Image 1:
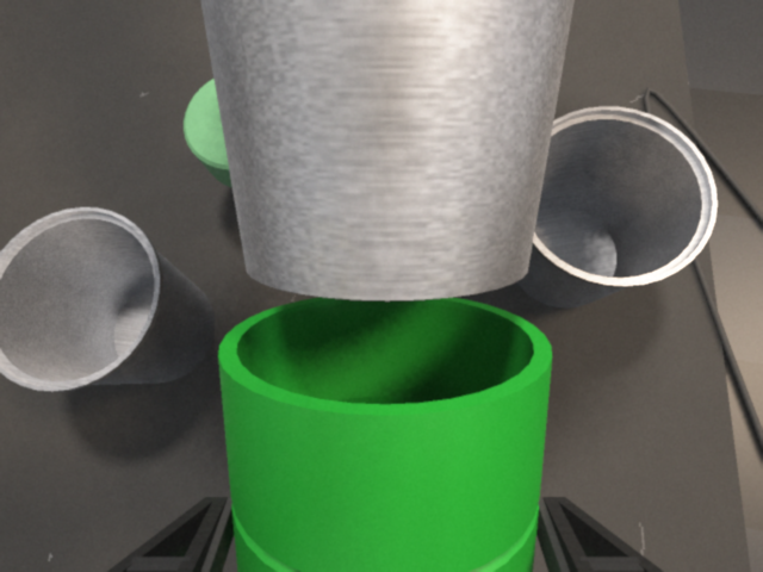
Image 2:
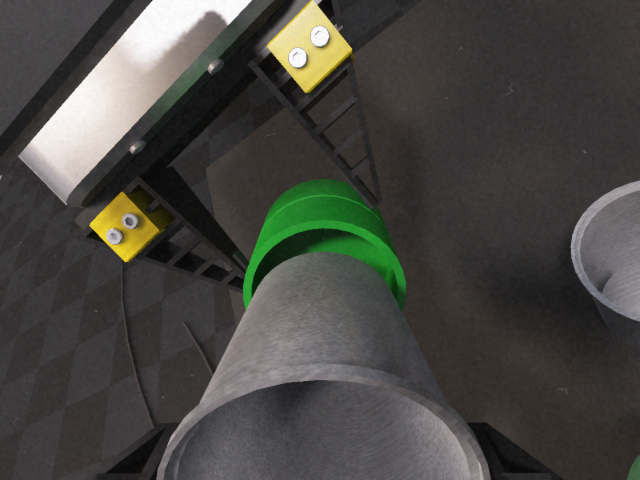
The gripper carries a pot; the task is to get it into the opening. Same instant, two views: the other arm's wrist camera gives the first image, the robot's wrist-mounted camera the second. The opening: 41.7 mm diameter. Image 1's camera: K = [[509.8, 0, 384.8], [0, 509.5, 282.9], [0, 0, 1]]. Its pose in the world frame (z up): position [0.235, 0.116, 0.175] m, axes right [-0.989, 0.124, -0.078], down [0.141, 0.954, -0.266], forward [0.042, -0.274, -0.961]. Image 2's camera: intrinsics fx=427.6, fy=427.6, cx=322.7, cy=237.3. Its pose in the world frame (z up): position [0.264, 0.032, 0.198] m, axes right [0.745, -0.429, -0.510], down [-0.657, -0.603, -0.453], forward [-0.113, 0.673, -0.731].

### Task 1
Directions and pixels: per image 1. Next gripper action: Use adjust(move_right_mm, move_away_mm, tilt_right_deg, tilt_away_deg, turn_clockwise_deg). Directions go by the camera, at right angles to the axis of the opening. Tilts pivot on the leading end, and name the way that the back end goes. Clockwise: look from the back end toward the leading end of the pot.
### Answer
adjust(-0.2, 0.2, 0, 0, 0)
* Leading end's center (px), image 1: [386, 261]
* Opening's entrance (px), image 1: [385, 335]
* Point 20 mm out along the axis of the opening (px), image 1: [385, 196]
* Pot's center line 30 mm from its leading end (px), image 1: [387, 25]
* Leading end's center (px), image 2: [323, 318]
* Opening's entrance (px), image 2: [324, 296]
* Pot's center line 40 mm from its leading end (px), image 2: [323, 445]
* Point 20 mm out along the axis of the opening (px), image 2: [324, 338]
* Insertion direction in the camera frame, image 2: [0.00, -0.38, 0.92]
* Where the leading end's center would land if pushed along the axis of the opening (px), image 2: [323, 296]
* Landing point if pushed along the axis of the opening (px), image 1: [386, 335]
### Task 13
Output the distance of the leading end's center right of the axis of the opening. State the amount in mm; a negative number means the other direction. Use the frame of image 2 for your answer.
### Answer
-0.3
